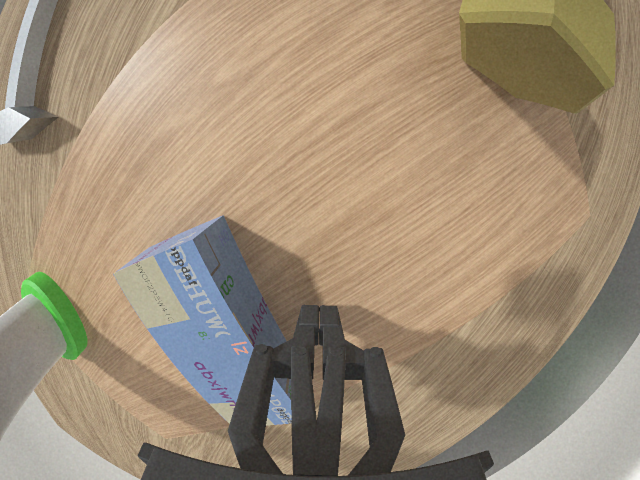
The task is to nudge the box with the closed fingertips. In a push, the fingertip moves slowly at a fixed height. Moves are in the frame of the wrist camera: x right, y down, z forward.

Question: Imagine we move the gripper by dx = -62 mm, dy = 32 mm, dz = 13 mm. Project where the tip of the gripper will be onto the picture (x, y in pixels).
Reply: (217, 354)

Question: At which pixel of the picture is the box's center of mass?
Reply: (223, 342)

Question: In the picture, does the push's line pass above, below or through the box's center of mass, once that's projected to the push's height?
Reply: Below it

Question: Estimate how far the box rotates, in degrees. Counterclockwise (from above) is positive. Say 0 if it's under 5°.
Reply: -29

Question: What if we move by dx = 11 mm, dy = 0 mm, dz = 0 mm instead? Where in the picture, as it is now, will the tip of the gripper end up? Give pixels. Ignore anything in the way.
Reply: (341, 315)
